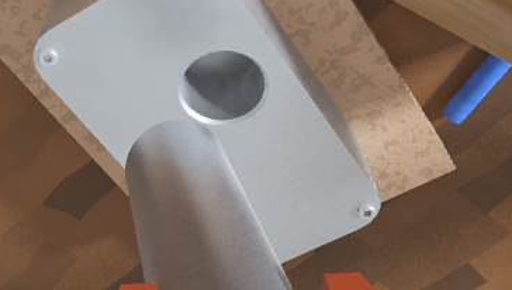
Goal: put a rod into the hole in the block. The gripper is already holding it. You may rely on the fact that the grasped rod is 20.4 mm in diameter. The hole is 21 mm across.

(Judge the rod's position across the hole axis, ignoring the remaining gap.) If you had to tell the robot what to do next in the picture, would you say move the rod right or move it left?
I'd say move it right.
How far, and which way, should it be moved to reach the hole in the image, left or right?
11.9 mm right
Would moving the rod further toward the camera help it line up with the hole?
No
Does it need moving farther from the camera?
Yes.
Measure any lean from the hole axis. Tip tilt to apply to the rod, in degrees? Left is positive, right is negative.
-11°
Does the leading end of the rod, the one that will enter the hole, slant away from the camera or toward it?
away
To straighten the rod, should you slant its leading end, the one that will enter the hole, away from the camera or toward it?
toward
